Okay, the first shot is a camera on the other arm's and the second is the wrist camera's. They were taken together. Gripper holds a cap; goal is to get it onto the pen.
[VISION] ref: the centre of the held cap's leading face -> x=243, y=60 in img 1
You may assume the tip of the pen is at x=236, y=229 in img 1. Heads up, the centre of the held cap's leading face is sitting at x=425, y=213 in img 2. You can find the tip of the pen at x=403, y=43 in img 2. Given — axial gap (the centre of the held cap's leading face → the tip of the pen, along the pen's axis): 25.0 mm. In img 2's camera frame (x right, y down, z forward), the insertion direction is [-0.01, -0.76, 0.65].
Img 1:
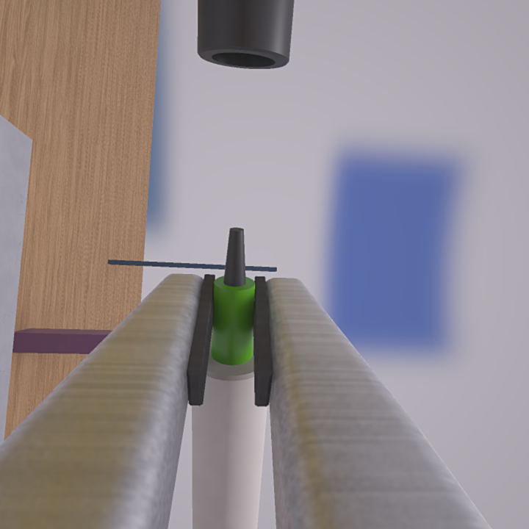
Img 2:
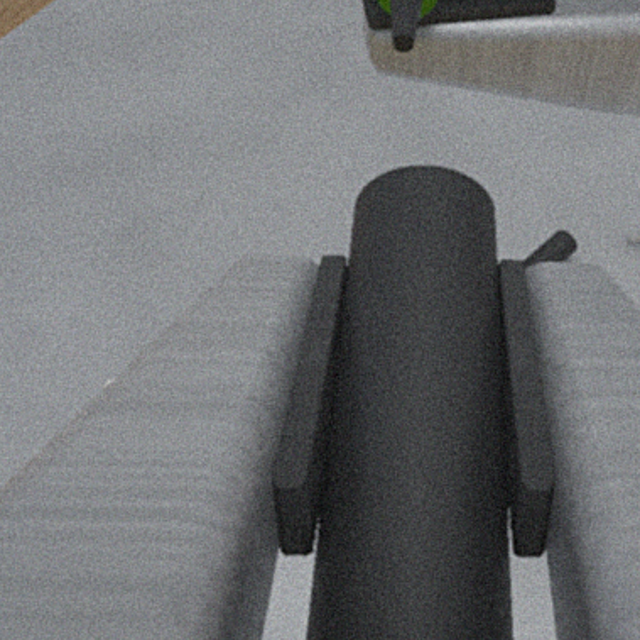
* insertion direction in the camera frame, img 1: [-0.06, 0.94, 0.33]
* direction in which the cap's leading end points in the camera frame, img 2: [-0.01, -0.76, 0.65]
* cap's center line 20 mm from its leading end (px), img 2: x=418, y=412
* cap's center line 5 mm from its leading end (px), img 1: x=245, y=18
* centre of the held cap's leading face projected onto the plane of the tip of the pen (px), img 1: x=236, y=233
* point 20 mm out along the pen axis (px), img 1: x=241, y=101
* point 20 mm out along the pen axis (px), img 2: x=394, y=173
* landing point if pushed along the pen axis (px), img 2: x=430, y=44
